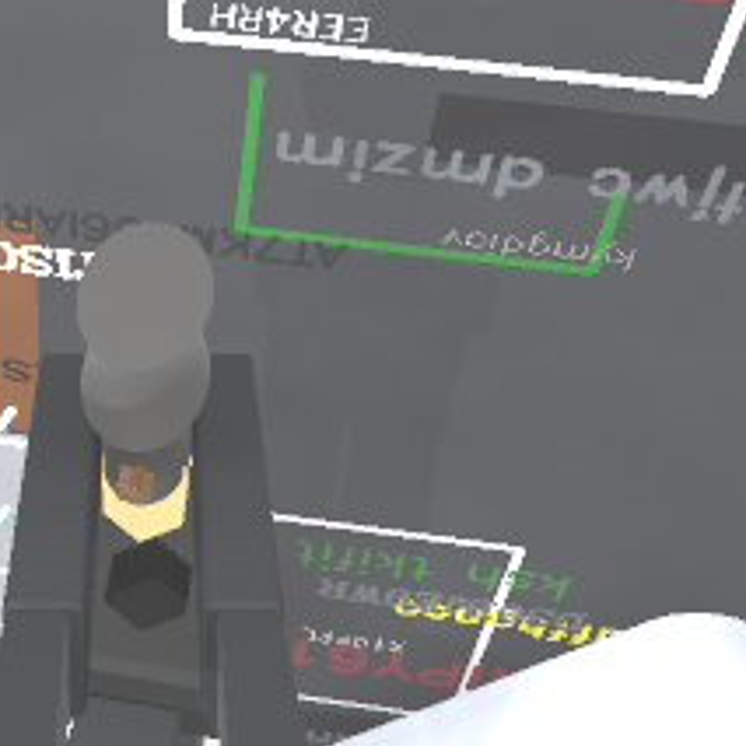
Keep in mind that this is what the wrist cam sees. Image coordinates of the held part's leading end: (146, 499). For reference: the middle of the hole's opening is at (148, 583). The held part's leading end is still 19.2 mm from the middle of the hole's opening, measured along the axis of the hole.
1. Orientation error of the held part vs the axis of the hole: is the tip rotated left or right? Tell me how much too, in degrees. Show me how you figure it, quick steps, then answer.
Tip at (146, 499)
30 mm back along its center line: (145, 362)
If it were straight, that would be at (145, 363)
The difference has a component of 0.0 px left
At about 8.28 px/mm, that's 0.0 / 8.28 = 0.0 mm
Its back end leans asin(0.0 / 30) = 0° that way
So: 0 degrees
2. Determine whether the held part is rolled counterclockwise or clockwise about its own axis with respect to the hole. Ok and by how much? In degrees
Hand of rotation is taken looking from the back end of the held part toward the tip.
0 degrees
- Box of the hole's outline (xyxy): [105, 539, 191, 629]
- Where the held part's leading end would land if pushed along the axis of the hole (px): (147, 573)
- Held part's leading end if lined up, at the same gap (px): (148, 510)
